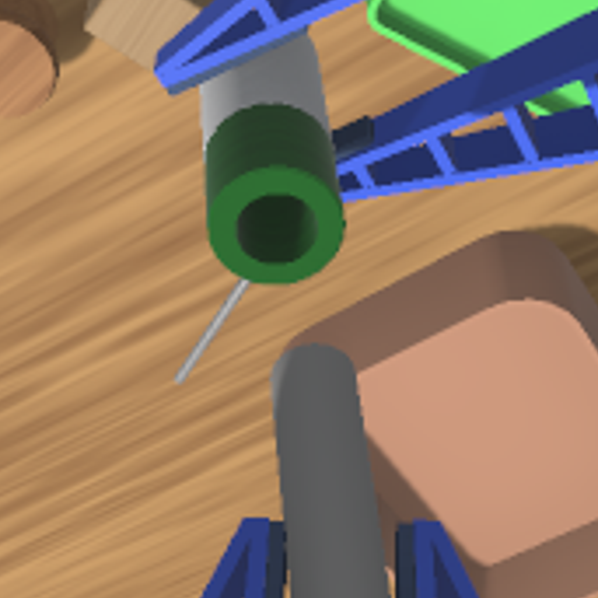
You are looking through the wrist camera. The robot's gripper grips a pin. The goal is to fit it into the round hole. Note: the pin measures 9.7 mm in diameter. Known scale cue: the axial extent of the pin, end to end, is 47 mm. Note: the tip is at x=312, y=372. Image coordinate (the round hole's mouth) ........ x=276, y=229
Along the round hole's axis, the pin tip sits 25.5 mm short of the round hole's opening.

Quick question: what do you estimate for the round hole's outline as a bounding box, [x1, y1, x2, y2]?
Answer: [235, 193, 318, 264]
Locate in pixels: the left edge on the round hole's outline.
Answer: x=235, y=234
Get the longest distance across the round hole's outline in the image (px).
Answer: 83 px
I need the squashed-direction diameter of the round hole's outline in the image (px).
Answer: 71 px
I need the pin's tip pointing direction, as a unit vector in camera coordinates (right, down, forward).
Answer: [-0.10, -0.69, 0.71]
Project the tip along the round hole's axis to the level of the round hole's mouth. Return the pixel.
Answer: x=296, y=246
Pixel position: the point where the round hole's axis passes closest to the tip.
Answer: x=290, y=355
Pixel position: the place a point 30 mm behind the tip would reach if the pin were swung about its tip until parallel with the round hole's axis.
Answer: x=335, y=558
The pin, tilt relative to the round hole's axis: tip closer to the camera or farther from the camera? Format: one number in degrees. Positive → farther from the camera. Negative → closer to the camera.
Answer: 0
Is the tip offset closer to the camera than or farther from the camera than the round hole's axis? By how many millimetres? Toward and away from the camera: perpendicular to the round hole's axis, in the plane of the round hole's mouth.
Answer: Farther, 2.8 mm
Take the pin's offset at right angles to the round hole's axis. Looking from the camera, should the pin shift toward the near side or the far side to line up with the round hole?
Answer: Near side
